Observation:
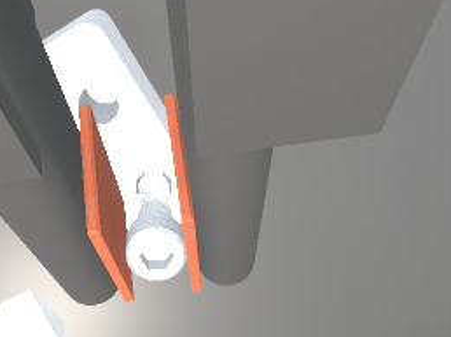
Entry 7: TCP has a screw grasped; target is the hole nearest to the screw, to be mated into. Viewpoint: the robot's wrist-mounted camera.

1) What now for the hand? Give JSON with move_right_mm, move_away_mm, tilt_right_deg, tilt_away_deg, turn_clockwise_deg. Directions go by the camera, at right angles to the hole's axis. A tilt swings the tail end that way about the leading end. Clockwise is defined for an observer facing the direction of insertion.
{"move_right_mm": 0.0, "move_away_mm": 0.3, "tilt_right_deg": 0, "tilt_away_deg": 0, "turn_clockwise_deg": 0}
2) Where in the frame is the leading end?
[153, 186]
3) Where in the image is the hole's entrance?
[154, 187]
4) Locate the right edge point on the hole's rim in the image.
[172, 187]
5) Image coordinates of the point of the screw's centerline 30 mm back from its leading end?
[156, 242]
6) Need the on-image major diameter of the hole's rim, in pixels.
37 px
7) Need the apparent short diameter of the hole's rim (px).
34 px
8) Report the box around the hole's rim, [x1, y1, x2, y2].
[135, 169, 172, 203]
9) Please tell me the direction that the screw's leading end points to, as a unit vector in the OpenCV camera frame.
[-0.12, -0.50, 0.86]
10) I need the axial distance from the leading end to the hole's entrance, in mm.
0 mm
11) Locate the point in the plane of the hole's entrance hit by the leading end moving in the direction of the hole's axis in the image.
[153, 186]
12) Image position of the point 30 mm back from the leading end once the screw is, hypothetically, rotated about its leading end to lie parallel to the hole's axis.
[155, 242]
